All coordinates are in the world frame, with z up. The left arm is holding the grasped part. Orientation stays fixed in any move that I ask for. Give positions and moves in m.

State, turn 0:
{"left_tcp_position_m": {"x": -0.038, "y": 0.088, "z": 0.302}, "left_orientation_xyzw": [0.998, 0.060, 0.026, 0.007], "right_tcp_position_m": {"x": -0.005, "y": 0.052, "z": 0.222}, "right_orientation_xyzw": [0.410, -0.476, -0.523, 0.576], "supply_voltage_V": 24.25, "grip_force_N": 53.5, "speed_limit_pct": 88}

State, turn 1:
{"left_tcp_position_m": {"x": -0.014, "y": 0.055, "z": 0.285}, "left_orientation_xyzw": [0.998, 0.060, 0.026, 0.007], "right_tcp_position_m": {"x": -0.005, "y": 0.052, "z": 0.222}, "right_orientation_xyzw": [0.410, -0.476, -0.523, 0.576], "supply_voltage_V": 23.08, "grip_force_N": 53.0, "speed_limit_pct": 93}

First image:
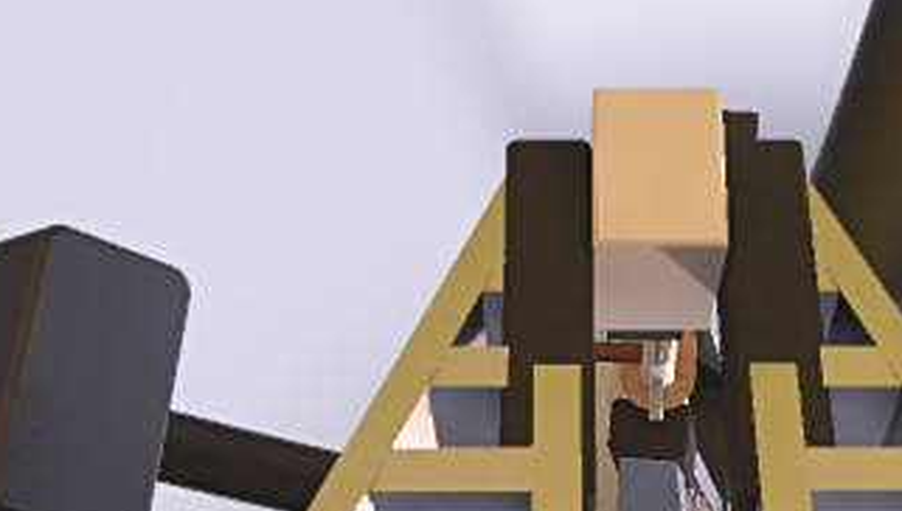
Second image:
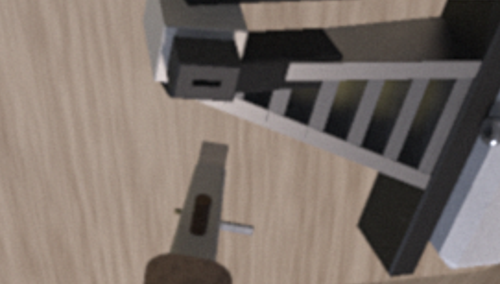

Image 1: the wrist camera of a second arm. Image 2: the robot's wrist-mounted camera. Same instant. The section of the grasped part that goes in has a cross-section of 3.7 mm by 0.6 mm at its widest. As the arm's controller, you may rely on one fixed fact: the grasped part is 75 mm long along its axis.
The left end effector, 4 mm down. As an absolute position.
{"x": -0.014, "y": 0.055, "z": 0.281}

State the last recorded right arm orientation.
[0.410, -0.476, -0.523, 0.576]
